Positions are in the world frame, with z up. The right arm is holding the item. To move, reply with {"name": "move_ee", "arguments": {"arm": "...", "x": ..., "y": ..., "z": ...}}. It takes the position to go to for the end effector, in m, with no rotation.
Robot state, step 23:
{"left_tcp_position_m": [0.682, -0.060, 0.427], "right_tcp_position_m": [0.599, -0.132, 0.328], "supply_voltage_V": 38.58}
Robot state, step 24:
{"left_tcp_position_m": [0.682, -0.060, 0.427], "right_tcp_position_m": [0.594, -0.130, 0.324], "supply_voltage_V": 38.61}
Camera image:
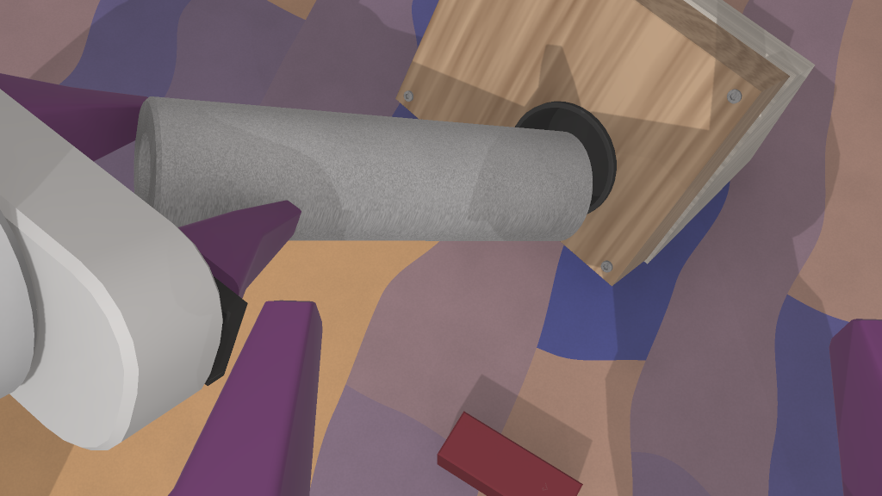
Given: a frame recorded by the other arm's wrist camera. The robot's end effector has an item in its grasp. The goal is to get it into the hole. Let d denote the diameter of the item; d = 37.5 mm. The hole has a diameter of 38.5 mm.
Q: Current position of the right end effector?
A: [0.594, -0.130, 0.324]
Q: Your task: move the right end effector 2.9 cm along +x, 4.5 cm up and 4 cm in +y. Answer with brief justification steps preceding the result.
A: Now at [0.594, -0.130, 0.324]
Move by [0.029, 0.040, 0.045]
x: 0.594 + 0.029 = 0.623
y: -0.130 + 0.040 = -0.090
z: 0.324 + 0.045 = 0.369
Final answer: {"name": "move_ee", "arguments": {"arm": "right", "x": 0.623, "y": -0.090, "z": 0.369}}
